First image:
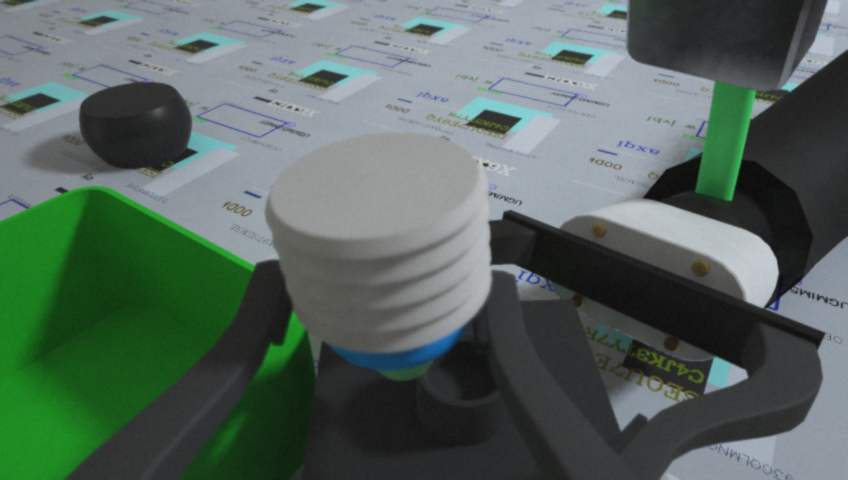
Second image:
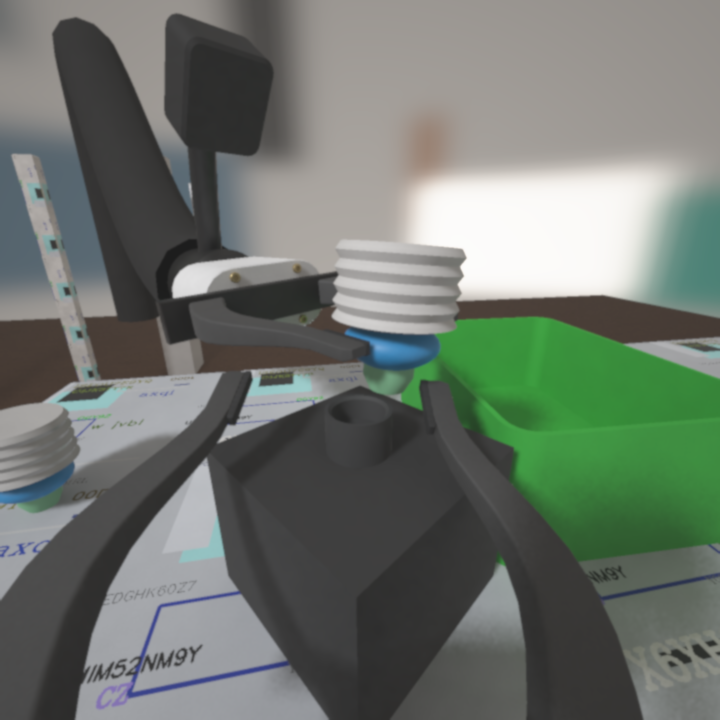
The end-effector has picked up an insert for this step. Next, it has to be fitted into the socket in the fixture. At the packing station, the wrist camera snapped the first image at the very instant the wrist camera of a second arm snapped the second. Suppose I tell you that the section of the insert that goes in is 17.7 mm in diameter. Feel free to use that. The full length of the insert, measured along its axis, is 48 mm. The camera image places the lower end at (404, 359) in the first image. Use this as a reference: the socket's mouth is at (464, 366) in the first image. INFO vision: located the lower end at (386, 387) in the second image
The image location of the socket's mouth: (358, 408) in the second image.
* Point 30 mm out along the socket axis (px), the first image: (469, 268)
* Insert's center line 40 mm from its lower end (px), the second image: (398, 271)
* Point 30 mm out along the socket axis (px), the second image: (357, 319)
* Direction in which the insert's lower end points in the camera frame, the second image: [-0.07, 0.95, 0.29]
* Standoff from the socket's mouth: 3 mm
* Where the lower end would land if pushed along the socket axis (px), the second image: (386, 395)
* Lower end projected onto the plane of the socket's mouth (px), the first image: (404, 368)
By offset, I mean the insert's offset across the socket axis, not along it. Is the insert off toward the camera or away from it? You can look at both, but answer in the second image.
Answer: away
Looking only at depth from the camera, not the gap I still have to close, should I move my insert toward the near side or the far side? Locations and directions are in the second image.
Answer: Toward the near side.
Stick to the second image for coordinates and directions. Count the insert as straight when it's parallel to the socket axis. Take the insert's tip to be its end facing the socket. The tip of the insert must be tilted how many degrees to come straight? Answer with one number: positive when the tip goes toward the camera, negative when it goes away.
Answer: -3°
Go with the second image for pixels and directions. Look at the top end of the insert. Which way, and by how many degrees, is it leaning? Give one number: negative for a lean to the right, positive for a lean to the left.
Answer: -4°
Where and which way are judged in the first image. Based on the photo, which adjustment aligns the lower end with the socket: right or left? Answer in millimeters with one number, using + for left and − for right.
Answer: -14
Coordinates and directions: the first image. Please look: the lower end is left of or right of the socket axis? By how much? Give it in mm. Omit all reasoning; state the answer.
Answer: Left, 14 mm
